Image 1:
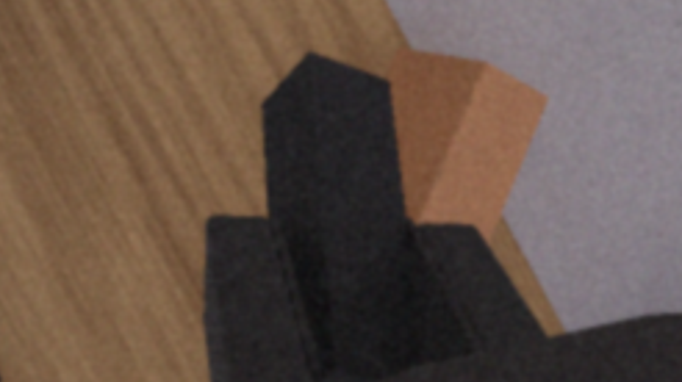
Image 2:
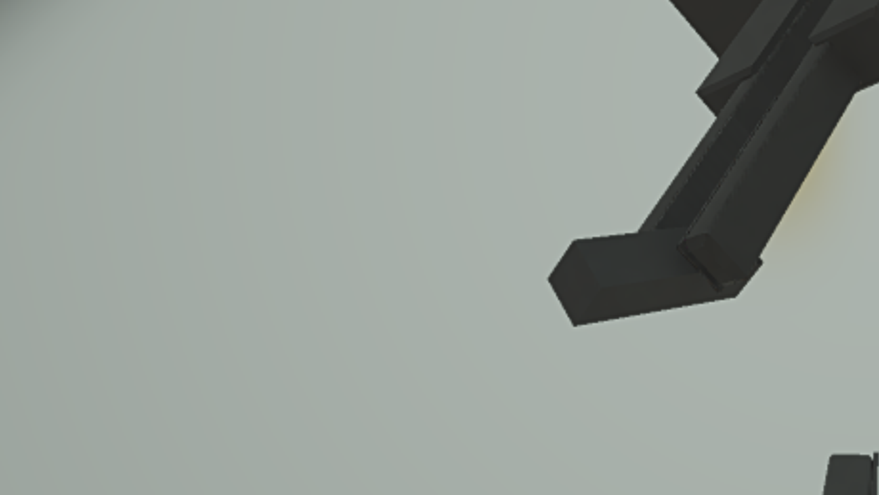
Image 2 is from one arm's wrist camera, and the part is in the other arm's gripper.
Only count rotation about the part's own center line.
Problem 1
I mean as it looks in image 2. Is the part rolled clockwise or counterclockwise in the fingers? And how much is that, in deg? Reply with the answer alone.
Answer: counterclockwise, 27°
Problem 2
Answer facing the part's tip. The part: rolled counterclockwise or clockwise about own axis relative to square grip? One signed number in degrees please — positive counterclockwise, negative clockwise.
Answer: +27
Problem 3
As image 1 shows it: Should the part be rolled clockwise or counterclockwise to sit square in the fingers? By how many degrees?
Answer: counterclockwise, 27°
